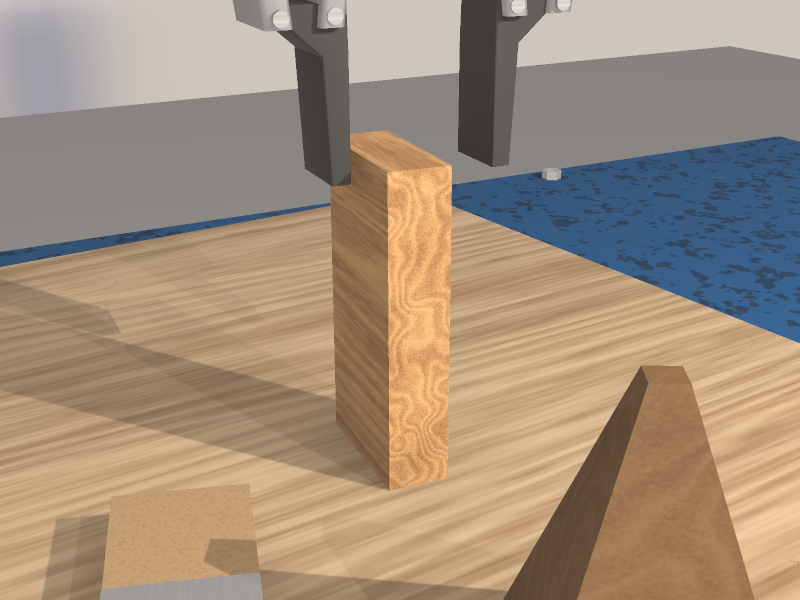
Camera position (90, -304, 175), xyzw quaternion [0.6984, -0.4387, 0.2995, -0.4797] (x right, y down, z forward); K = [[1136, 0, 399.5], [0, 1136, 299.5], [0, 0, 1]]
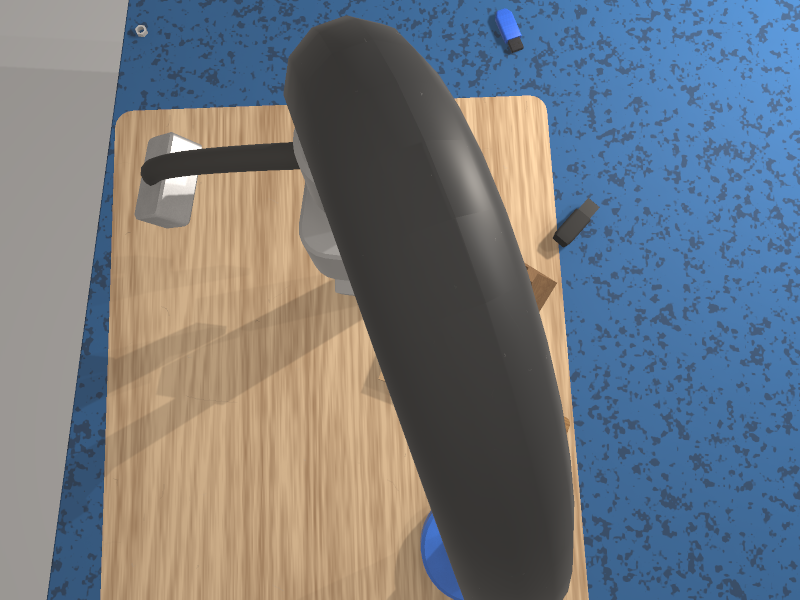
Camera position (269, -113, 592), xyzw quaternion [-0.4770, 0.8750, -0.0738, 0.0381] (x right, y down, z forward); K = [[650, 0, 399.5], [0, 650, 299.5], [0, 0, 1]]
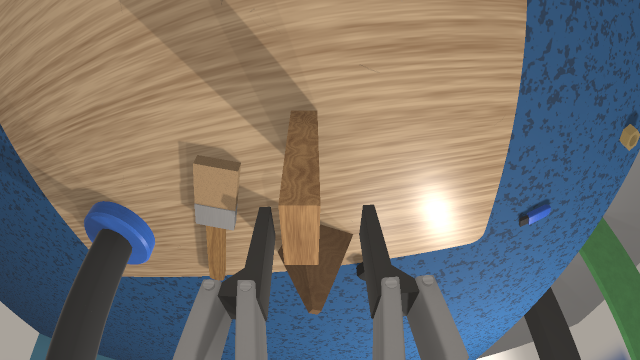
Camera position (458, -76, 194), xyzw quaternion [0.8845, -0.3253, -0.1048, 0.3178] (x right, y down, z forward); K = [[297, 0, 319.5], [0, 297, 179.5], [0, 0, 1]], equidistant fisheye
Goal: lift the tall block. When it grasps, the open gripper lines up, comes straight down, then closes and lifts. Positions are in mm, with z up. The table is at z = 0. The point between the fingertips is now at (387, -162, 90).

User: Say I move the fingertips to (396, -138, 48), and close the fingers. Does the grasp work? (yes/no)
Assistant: yes

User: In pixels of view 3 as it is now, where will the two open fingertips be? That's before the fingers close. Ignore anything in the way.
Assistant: (262, 138) and (340, 137)
